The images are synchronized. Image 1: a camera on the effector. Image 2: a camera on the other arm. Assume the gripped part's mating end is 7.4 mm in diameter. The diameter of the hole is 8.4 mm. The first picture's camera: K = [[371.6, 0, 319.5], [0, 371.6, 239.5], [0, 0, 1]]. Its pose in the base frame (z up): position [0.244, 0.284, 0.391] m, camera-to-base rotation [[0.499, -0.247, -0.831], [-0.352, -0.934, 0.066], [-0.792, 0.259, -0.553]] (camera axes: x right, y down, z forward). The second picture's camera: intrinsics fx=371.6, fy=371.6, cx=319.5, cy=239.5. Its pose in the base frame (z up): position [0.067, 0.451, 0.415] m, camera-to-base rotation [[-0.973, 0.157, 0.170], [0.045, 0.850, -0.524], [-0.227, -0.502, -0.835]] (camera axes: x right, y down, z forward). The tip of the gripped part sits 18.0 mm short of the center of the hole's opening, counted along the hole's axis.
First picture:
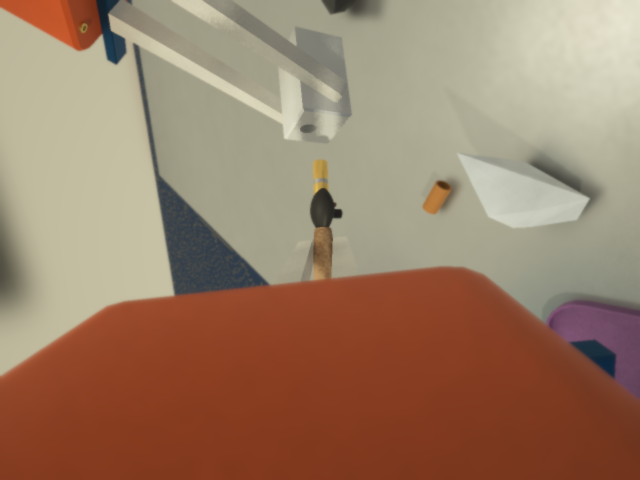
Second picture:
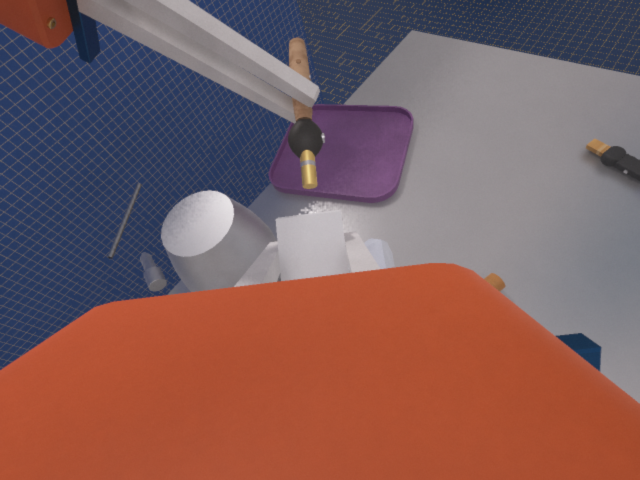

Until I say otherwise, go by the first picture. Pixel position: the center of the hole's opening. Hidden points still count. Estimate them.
(308, 128)
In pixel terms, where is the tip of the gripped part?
(320, 162)
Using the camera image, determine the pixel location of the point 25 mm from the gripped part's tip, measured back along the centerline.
(322, 209)
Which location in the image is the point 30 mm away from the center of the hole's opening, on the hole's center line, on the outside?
(313, 183)
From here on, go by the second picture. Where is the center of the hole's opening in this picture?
(312, 218)
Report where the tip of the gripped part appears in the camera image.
(310, 186)
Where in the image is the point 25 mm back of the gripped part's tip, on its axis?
(305, 139)
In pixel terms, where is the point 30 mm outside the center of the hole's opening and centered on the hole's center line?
(305, 159)
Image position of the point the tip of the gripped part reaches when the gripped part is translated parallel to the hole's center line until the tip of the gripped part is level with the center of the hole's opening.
(314, 221)
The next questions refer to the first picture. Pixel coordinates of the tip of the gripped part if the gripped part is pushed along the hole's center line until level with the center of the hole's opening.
(316, 130)
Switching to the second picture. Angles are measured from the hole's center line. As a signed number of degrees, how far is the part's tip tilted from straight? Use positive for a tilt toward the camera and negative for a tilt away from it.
-3°
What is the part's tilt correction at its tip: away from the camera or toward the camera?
The tip needs 3° toward the camera.
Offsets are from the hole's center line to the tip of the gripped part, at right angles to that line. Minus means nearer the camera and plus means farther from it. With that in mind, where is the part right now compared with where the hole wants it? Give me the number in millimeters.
+5 mm
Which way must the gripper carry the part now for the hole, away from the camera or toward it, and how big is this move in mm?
Toward the camera, 5 mm.
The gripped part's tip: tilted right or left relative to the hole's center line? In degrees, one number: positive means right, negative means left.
-1
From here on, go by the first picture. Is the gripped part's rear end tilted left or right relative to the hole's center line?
Left
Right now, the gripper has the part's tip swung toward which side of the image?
Right
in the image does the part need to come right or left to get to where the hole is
left
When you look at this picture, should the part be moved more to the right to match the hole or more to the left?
left
